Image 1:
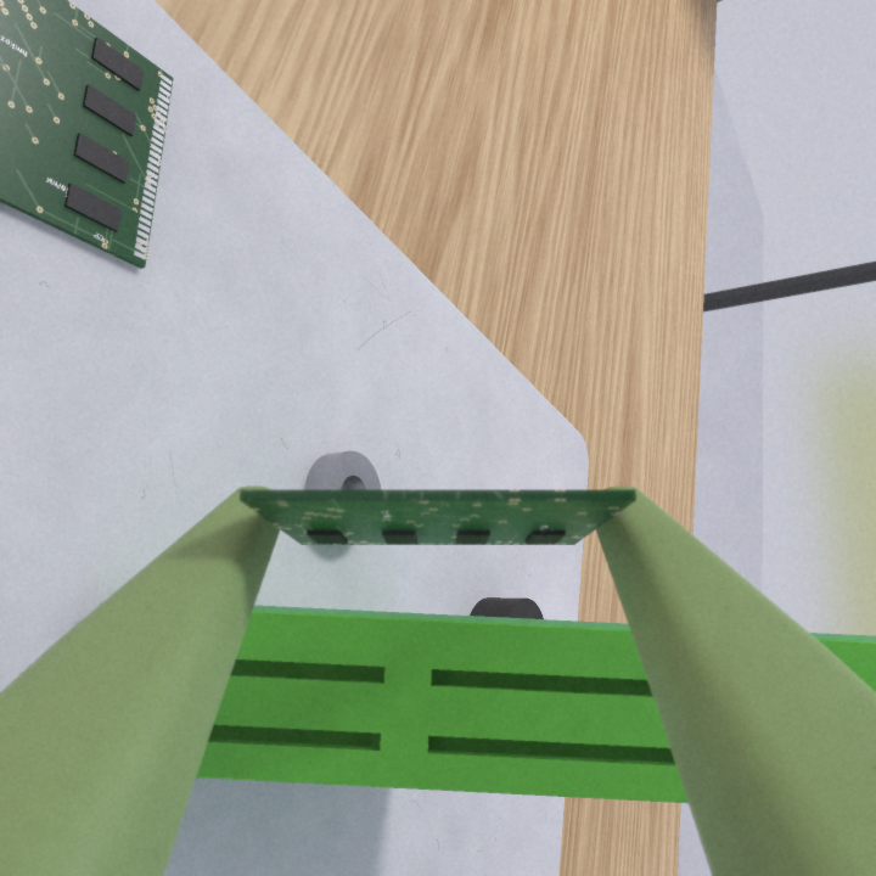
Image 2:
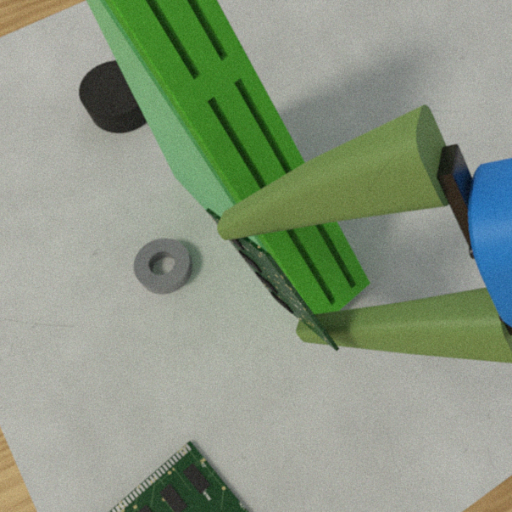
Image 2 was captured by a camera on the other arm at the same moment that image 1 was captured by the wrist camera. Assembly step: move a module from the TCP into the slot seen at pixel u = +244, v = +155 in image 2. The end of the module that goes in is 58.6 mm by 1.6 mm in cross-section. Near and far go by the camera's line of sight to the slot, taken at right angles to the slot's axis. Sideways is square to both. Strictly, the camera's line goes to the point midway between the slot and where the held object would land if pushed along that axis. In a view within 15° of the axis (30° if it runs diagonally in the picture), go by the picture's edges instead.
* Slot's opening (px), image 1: (564, 684)
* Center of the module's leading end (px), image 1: (438, 541)
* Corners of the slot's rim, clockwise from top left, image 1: (431, 669), (698, 682), (699, 699), (430, 685)
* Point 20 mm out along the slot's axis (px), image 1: (580, 689)
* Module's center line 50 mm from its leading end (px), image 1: (438, 501)
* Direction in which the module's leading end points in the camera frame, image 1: [0.00, 0.25, 0.97]
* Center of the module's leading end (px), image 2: (242, 255)
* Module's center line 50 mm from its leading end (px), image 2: (298, 300)
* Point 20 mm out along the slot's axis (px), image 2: (265, 166)
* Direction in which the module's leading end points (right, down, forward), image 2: [-0.59, -0.33, 0.73]
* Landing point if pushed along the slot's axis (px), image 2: (226, 242)
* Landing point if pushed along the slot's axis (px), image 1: (438, 550)
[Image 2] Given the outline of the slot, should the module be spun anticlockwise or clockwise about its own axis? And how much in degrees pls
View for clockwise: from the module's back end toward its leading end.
Clockwise, 3°
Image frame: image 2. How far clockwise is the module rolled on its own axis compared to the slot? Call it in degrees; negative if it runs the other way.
-3
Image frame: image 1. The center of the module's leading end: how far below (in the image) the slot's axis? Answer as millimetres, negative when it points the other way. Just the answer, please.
-30.2
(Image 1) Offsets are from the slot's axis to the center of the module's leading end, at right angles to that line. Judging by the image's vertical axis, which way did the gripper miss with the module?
Up
